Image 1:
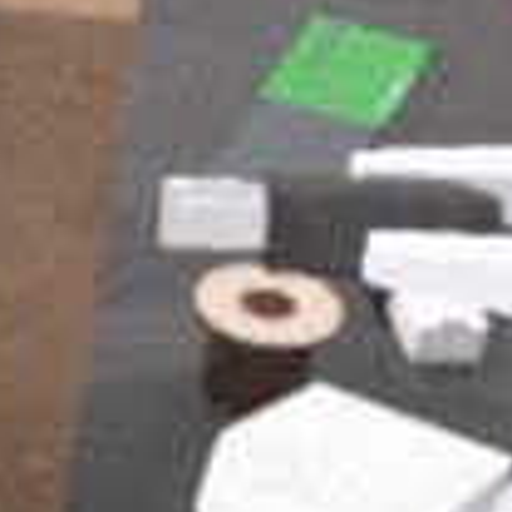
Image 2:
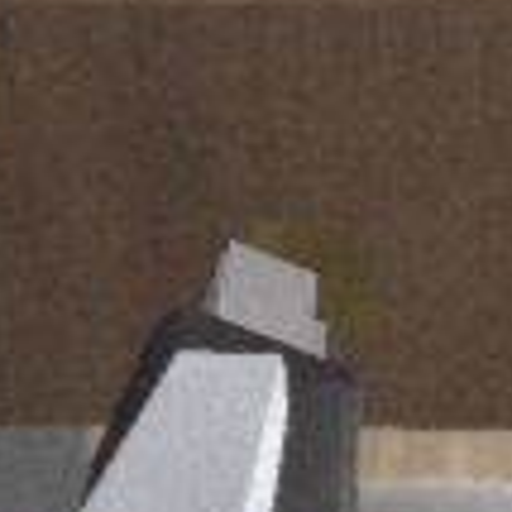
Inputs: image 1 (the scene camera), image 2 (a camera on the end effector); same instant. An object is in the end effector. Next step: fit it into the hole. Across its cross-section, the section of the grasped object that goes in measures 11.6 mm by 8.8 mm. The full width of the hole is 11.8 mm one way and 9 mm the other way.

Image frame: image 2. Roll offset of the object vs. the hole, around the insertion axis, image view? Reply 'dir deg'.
cw 25

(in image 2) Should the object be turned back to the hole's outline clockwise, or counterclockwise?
counterclockwise

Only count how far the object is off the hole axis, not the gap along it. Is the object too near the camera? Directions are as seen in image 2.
Yes

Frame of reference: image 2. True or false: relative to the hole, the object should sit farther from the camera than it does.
True

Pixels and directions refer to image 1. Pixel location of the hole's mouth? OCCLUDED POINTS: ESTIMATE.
(92, 184)

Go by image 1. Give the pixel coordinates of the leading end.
(160, 218)

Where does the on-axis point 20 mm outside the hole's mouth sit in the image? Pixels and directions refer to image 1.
(227, 194)

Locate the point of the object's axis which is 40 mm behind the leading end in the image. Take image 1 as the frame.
(436, 231)

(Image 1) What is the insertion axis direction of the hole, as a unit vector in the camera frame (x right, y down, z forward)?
[-1.00, -0.08, 0.04]

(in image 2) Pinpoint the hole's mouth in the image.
(300, 289)

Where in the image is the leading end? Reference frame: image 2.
(241, 323)

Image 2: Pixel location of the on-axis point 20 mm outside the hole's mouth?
(269, 436)

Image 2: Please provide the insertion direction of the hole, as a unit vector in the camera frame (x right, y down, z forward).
[0.01, -0.43, 0.90]

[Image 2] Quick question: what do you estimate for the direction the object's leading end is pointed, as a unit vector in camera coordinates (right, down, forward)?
[-0.05, -0.38, 0.92]

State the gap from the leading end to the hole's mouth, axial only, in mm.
10.4 mm

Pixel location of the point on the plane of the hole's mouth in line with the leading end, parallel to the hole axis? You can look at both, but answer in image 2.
(259, 252)

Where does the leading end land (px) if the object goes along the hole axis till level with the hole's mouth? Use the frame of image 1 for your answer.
(90, 212)
